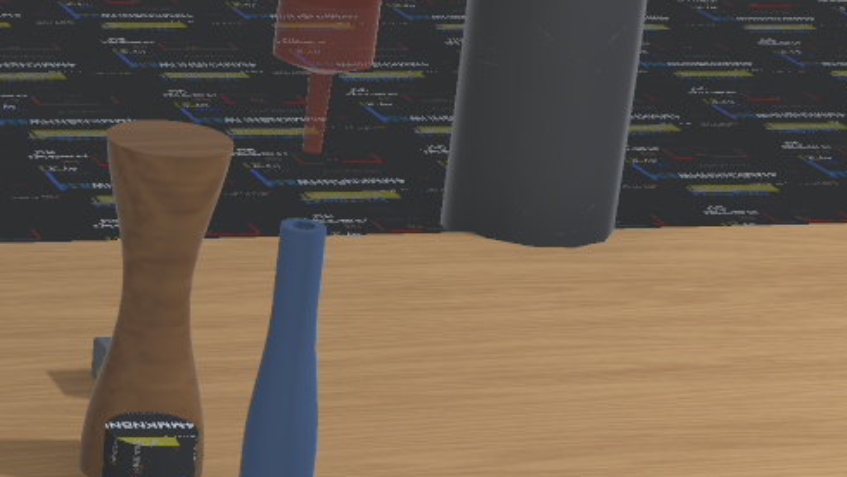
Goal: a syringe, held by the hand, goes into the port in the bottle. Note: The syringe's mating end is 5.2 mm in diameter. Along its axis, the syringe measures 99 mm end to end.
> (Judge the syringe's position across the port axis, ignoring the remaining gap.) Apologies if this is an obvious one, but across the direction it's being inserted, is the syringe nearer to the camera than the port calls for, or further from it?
nearer

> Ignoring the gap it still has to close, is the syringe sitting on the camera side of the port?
Yes

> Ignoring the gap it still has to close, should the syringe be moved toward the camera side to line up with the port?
No
